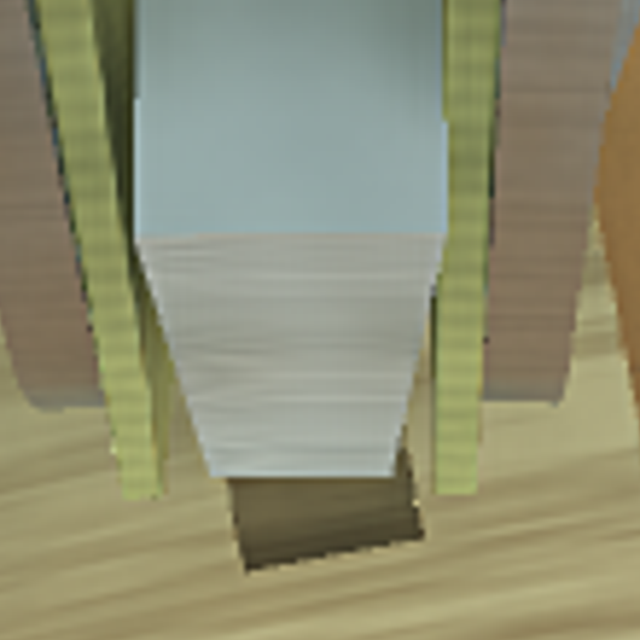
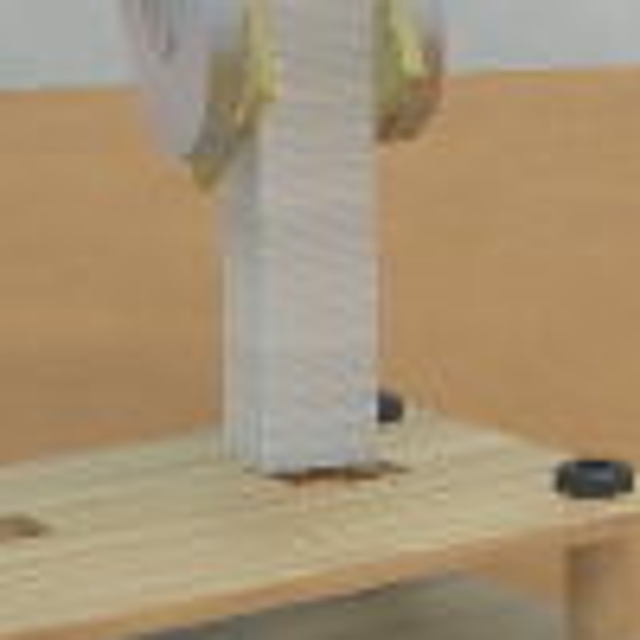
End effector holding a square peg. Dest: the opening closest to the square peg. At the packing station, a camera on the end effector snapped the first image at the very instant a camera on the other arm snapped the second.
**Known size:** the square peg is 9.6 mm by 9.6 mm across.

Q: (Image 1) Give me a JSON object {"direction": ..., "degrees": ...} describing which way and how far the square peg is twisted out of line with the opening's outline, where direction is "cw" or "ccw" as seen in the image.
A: {"direction": "cw", "degrees": 11}
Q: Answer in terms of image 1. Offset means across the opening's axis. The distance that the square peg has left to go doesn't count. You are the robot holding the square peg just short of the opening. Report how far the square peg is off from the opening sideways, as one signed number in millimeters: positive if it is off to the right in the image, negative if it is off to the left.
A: -0.9 mm
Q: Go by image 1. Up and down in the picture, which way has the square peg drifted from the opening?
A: Up
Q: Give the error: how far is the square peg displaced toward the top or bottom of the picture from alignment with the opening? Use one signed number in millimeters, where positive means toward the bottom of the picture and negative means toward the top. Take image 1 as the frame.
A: -4.3 mm
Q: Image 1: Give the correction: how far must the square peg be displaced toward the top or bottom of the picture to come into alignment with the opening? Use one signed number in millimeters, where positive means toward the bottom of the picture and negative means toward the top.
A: +4.3 mm
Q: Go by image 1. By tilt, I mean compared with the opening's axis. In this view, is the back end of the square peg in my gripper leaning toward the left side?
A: No
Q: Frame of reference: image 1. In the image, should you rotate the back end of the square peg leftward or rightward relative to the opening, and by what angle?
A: Leftward, 2°
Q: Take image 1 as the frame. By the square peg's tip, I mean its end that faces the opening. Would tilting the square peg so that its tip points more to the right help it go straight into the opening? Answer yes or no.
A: yes
